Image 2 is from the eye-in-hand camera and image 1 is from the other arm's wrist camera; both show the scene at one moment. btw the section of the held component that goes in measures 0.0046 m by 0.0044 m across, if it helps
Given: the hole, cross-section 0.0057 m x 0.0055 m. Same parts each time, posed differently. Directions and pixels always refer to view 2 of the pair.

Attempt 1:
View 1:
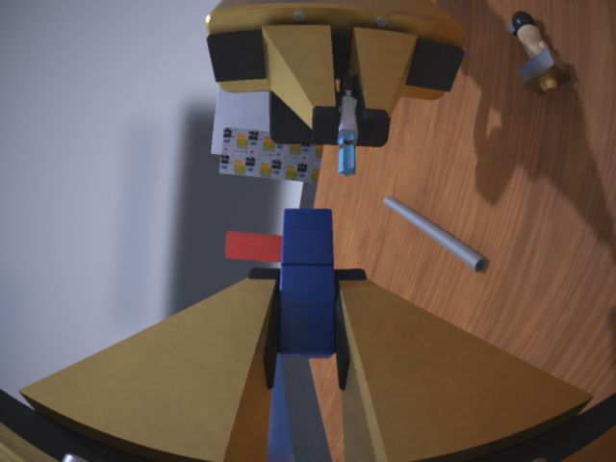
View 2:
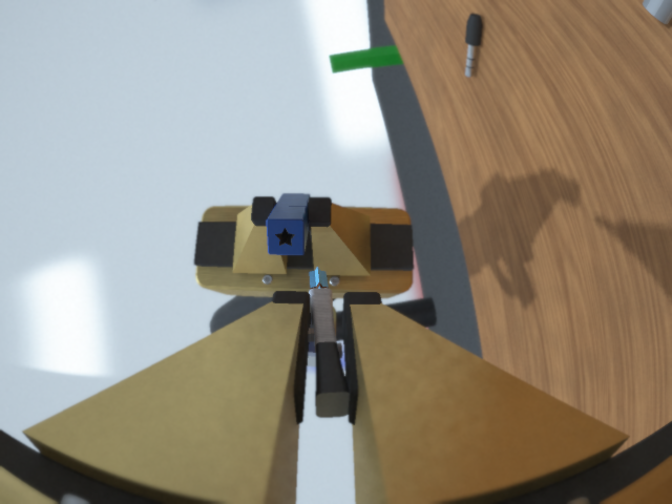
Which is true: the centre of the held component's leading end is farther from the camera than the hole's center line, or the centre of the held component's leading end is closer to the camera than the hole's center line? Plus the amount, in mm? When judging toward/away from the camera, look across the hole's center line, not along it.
3.9 mm farther

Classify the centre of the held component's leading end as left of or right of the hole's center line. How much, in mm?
11.1 mm right

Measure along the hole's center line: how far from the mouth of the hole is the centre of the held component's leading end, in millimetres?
11.4 mm

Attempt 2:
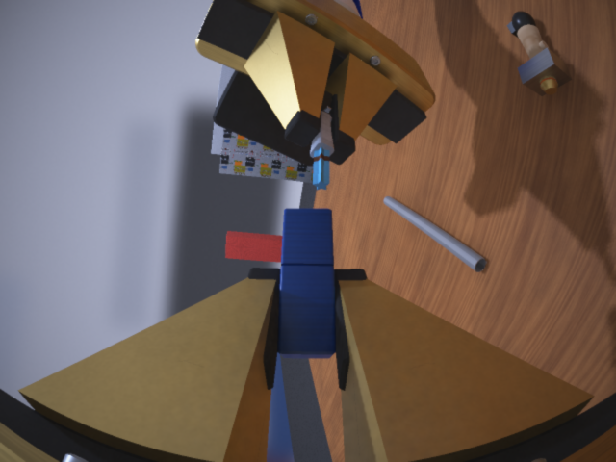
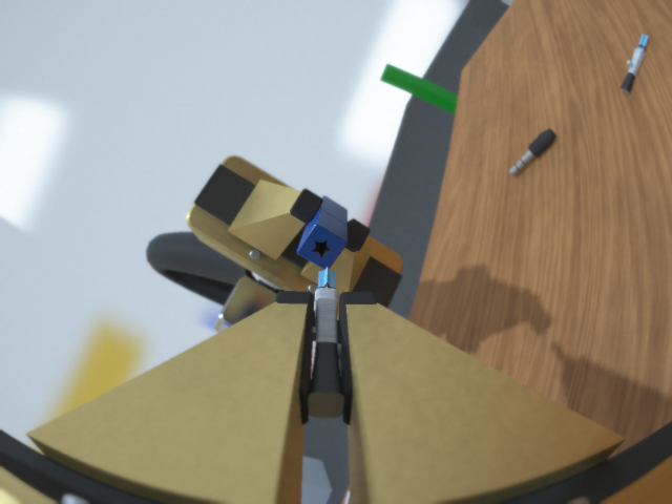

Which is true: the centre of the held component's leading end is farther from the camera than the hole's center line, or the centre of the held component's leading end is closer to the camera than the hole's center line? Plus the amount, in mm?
2.8 mm farther

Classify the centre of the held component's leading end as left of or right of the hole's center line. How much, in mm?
2.6 mm right

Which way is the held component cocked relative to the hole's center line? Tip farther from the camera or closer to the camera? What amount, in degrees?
1.4° farther

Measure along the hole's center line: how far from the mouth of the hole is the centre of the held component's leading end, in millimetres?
10.2 mm
